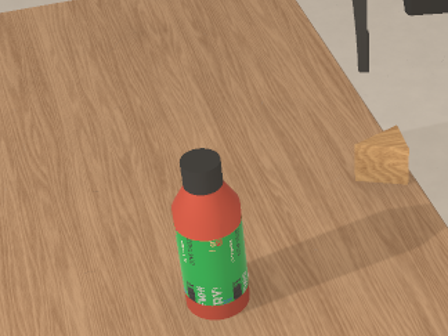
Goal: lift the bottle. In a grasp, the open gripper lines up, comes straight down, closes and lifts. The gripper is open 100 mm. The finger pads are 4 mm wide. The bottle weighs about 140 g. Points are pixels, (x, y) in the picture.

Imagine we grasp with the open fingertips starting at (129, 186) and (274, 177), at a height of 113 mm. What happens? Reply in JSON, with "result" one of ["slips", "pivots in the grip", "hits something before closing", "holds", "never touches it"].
{"result": "holds"}
